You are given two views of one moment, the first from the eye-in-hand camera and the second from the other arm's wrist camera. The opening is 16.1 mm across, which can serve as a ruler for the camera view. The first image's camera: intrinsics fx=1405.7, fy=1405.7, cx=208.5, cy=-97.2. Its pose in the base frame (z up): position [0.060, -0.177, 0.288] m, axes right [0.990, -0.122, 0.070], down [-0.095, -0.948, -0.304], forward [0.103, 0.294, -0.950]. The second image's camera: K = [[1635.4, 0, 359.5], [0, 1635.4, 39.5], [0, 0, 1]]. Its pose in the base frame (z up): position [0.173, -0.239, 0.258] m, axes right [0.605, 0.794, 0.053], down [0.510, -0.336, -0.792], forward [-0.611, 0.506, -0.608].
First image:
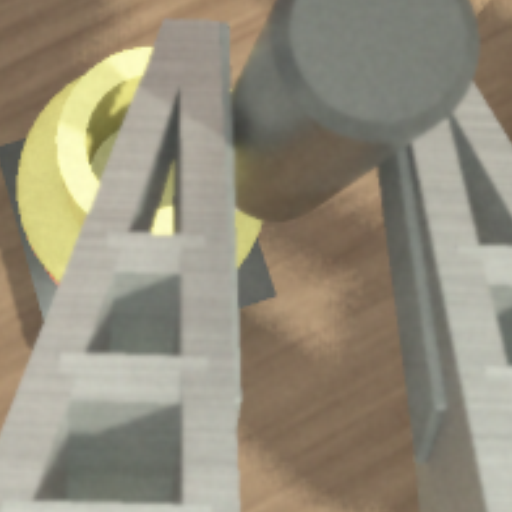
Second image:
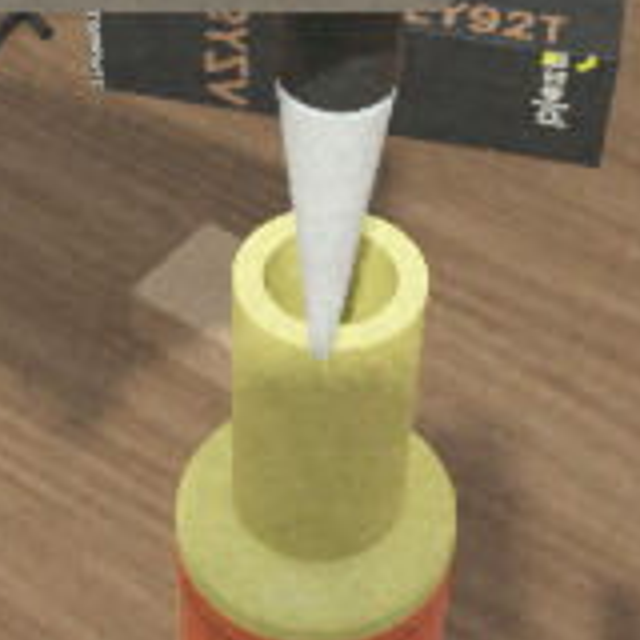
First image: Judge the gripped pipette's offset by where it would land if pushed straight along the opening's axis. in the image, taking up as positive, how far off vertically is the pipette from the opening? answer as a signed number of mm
-6.9 mm
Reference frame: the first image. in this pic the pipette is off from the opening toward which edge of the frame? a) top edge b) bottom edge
b
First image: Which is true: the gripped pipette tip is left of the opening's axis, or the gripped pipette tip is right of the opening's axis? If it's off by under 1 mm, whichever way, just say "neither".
right
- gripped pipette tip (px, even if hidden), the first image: (236, 199)
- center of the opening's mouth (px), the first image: (152, 140)
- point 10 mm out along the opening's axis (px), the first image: (155, 128)
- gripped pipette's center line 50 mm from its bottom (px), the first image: (288, 138)
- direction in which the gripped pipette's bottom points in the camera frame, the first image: [-0.07, 0.30, 0.95]
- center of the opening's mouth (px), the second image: (330, 275)
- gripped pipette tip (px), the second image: (321, 350)
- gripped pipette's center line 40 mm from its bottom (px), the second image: (337, 69)
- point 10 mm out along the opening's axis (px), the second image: (334, 213)
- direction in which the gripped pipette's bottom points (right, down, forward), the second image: [-0.05, 0.79, 0.61]
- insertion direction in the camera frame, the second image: [-0.05, 0.79, 0.61]
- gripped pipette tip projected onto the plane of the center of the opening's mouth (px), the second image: (321, 354)
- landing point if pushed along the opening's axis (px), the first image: (236, 200)
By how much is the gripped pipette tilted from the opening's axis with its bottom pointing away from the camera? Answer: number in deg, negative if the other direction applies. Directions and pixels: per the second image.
0.0
